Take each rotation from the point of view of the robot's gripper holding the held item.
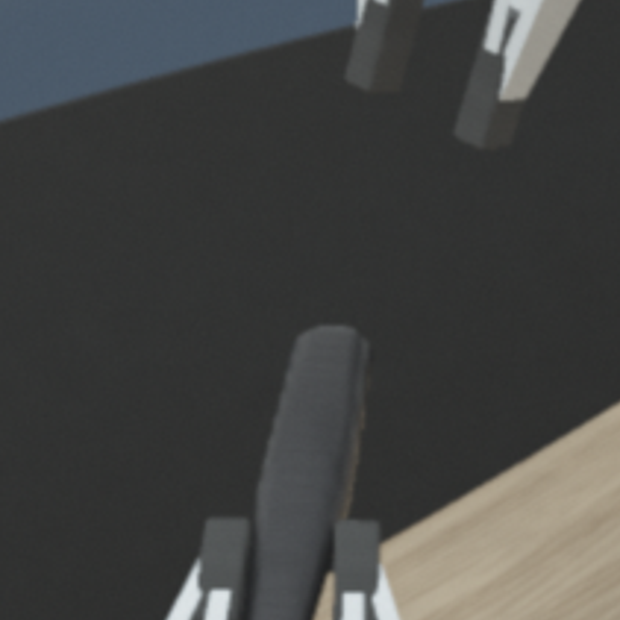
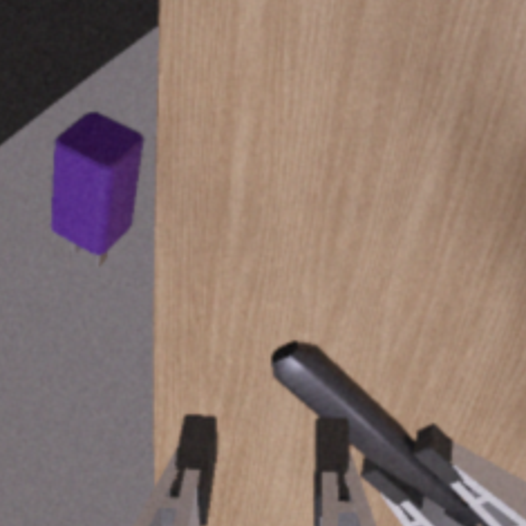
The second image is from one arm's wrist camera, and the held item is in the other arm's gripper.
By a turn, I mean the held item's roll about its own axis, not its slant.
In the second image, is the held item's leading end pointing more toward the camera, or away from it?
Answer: toward
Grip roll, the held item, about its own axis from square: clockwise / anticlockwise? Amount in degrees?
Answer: 0°
